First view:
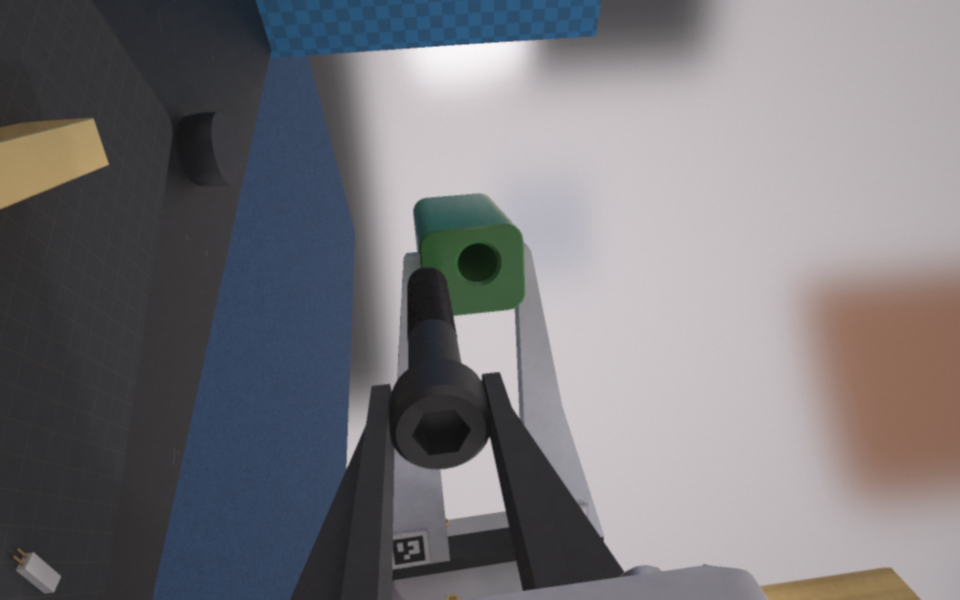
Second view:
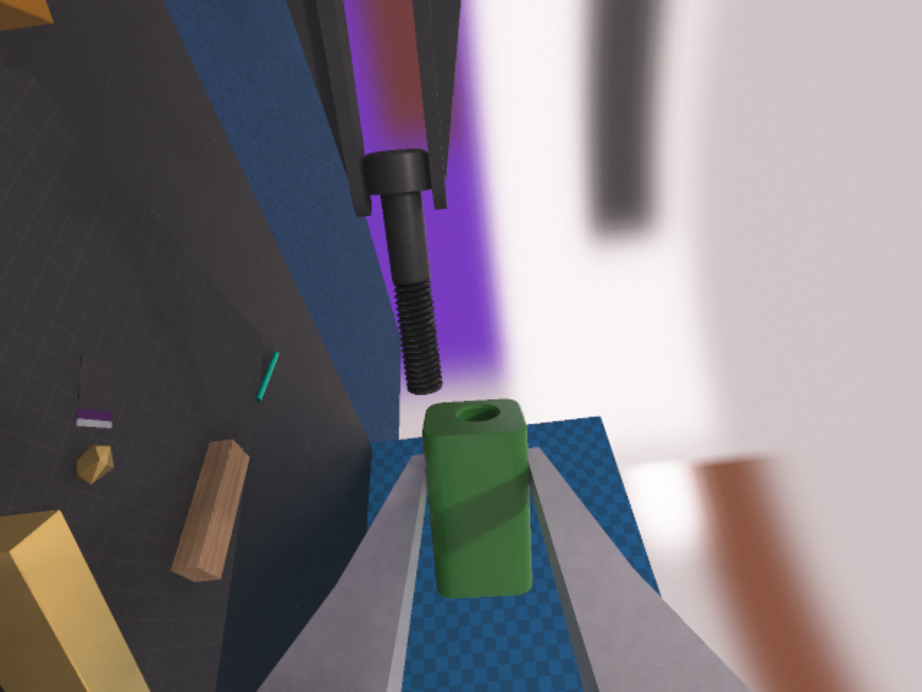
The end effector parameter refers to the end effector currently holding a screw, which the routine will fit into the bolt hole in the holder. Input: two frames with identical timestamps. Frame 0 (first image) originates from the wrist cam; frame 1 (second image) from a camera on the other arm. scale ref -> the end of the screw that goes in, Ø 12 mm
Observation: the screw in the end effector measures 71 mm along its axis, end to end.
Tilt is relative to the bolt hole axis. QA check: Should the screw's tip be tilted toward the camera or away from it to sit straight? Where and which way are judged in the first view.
The tip should be tilted 3° away from the camera.
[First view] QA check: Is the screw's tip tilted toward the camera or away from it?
The tip is tilted 3° toward the camera.
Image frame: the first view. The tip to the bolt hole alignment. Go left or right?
Right
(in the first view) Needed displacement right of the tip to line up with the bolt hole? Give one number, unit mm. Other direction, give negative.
17
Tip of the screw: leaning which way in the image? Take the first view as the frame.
Right
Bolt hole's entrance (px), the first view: [478, 263]
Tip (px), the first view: [427, 284]
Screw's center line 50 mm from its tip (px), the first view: [435, 373]
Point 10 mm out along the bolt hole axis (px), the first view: [482, 273]
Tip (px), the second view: [425, 387]
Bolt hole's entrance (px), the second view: [477, 412]
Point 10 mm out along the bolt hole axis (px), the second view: [476, 383]
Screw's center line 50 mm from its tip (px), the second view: [405, 229]
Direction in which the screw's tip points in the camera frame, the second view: [0.09, 0.95, 0.31]
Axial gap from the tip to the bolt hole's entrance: 10 mm
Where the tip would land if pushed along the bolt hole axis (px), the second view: [427, 417]
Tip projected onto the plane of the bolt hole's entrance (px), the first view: [425, 274]
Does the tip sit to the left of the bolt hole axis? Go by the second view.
Yes
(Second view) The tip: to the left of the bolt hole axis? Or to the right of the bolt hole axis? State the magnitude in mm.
Left, 17 mm
